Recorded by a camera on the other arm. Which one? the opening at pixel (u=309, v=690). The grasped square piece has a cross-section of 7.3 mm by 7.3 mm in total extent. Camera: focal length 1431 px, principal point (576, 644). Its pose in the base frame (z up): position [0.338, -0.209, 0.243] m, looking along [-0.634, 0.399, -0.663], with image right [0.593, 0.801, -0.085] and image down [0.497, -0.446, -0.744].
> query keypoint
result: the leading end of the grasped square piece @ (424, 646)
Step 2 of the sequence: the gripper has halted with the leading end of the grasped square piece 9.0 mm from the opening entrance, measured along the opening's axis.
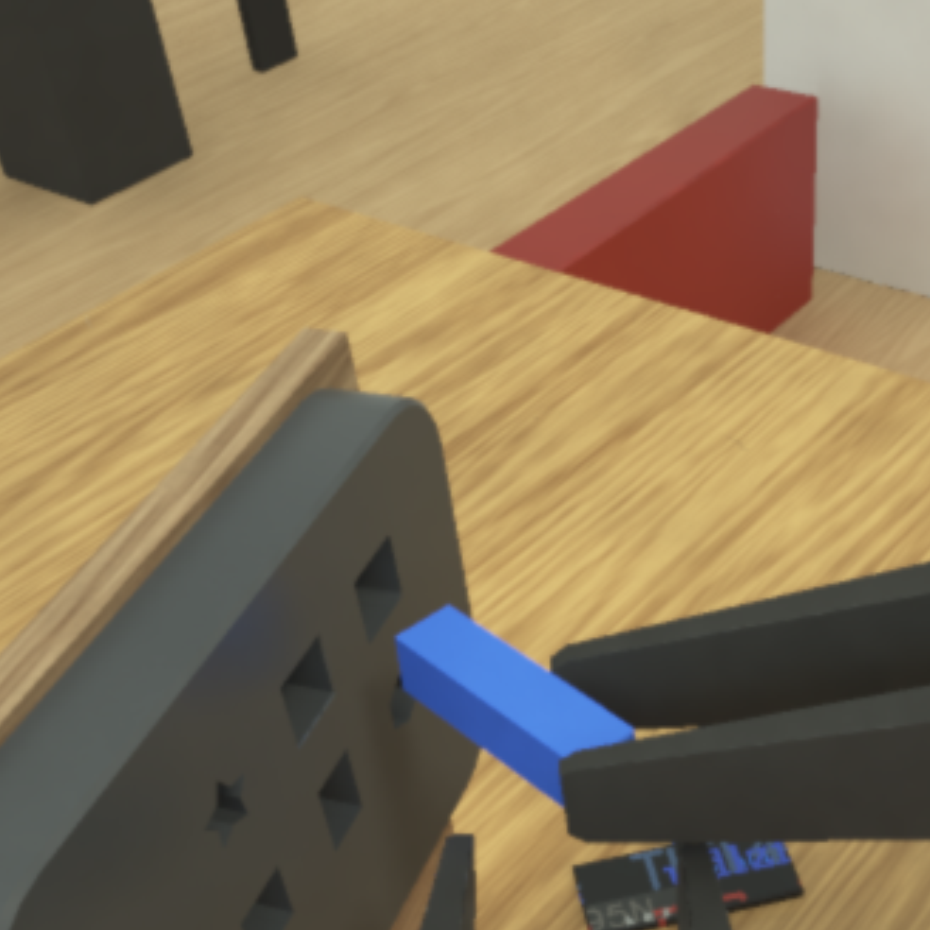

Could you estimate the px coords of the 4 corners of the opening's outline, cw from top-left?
(319, 635), (335, 692), (299, 746), (281, 688)
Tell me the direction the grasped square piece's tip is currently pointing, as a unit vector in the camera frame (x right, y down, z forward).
[-0.69, -0.44, 0.57]
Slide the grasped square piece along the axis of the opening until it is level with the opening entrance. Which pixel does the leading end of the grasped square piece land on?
(349, 632)
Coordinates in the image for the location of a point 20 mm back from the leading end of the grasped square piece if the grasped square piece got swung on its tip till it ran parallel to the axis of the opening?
(603, 678)
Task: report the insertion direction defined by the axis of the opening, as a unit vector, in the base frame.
[-0.83, -0.56, 0.00]
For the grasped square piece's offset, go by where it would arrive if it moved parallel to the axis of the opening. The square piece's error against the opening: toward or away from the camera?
Away
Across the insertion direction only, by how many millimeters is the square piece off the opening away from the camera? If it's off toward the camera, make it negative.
+6.4 mm
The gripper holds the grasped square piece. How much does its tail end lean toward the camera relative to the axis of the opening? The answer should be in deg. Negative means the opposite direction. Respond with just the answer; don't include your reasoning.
+19
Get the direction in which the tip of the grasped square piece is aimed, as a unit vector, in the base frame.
[-0.99, -0.13, 0.01]
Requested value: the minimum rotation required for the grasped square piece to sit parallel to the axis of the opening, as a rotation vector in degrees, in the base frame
[0, -1, 27]
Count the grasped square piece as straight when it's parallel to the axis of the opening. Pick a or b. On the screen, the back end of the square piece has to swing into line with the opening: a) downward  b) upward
b
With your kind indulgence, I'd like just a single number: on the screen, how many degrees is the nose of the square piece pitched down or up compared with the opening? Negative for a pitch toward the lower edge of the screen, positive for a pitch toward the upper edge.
+19°
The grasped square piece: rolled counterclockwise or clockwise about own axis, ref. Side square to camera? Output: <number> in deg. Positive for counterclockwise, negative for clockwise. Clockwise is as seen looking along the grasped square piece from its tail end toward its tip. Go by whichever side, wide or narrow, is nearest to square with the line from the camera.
-34
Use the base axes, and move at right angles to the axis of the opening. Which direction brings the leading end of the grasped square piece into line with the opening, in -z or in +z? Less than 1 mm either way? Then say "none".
none
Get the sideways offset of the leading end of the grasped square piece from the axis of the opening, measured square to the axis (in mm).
9.4 mm
